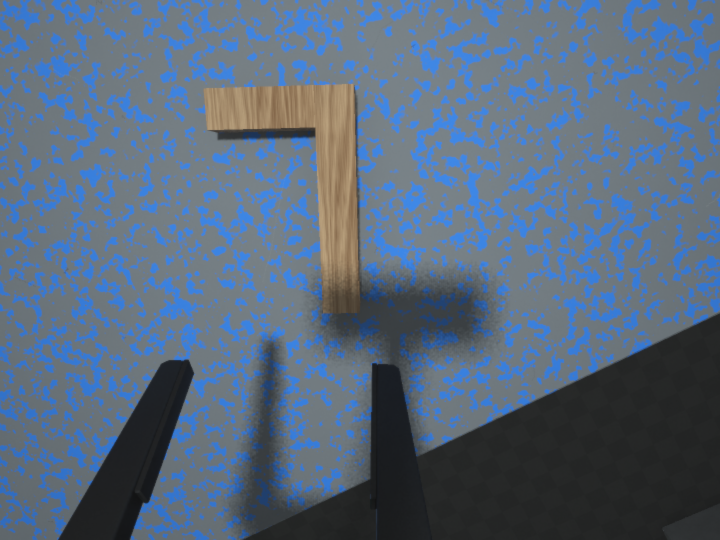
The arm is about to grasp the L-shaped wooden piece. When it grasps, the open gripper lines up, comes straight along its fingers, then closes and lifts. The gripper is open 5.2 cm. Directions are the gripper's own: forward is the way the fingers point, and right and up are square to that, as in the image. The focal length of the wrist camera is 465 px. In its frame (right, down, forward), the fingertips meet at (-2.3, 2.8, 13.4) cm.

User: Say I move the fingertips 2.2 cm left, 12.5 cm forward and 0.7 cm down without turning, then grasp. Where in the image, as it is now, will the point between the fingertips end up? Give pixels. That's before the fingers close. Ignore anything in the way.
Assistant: (277, 169)

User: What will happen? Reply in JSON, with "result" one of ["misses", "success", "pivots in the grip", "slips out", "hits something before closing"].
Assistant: {"result": "hits something before closing"}

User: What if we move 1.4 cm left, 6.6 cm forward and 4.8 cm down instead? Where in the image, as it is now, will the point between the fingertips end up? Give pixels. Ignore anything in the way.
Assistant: (285, 312)

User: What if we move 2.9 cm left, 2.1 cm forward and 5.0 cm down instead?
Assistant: (230, 397)

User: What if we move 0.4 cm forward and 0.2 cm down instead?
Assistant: (284, 359)

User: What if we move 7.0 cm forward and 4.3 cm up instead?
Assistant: (297, 118)

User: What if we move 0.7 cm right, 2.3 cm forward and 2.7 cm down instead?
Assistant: (319, 360)

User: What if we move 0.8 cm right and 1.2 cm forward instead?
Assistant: (314, 335)

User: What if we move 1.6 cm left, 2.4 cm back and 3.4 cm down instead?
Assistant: (229, 501)

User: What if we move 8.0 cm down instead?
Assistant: (305, 487)
